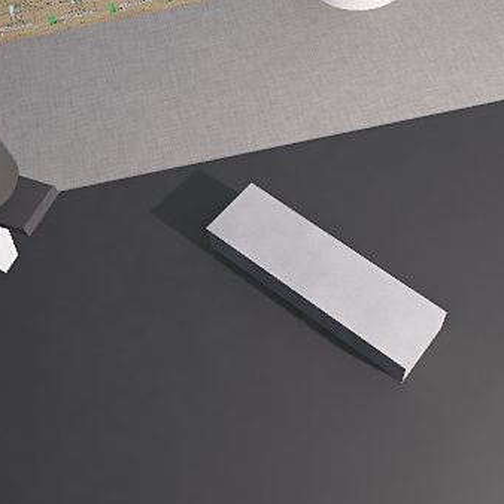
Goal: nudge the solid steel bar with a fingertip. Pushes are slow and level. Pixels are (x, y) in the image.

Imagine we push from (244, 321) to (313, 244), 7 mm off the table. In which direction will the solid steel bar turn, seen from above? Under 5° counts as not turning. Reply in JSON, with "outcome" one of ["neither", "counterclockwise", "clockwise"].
{"outcome": "clockwise"}
